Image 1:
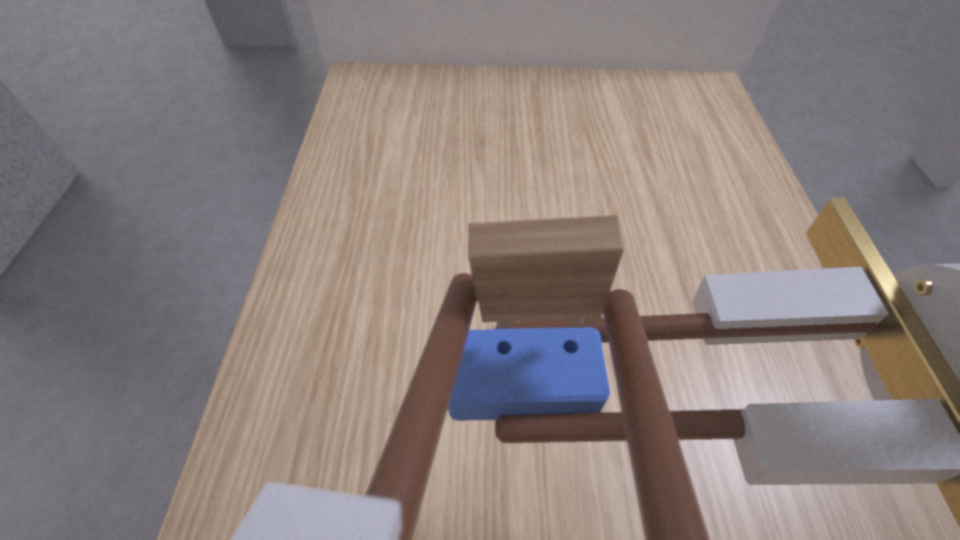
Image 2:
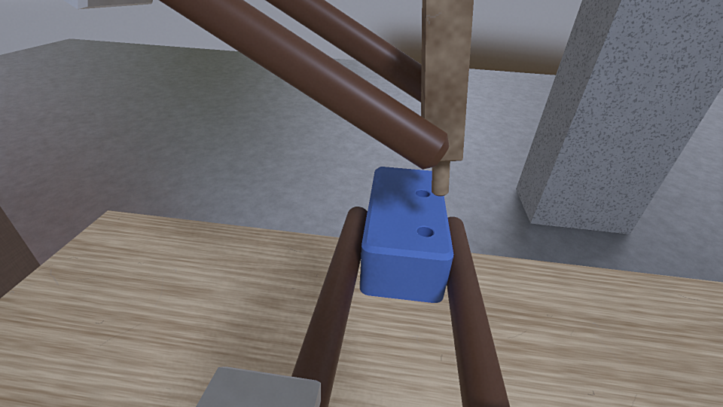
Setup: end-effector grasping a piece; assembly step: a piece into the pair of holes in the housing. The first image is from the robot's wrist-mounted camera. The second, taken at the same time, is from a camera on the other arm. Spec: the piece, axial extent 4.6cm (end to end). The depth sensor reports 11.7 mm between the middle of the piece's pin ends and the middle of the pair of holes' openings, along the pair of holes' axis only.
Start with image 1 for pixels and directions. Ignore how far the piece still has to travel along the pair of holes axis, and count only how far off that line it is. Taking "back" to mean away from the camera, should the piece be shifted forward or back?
forward
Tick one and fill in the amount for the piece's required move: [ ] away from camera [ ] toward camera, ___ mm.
Toward camera, 2.1 mm
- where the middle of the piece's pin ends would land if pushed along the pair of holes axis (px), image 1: (536, 340)
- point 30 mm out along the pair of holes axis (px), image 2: (439, 114)
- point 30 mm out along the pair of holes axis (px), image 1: (546, 293)
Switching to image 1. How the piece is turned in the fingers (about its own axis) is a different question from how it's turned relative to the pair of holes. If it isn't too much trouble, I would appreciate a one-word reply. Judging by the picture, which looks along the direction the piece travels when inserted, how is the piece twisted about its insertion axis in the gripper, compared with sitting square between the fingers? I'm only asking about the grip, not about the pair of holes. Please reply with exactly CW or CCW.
CCW
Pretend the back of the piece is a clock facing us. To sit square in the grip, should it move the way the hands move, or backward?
It should move the way the hands move, 8°.
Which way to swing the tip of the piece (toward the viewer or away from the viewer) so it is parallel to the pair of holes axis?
toward
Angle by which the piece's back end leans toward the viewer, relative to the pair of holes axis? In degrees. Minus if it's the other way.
+8
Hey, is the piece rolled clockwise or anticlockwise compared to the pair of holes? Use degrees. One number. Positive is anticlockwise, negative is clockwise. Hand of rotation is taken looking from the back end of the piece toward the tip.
-1
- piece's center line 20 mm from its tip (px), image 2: (439, 106)
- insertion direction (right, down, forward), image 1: [0.02, 0.59, 0.80]
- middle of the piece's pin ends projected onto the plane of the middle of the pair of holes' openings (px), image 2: (431, 211)
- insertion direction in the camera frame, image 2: [-0.04, 0.84, 0.54]
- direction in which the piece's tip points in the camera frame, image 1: [0.09, 0.49, 0.87]
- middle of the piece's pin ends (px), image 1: (539, 321)
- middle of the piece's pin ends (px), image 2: (437, 177)
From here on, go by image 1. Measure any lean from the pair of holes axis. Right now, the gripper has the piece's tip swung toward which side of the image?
Right
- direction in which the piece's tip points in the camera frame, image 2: [0.07, 0.88, 0.47]
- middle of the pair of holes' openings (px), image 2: (424, 210)
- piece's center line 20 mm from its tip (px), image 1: (540, 291)
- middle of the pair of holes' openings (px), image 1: (537, 346)
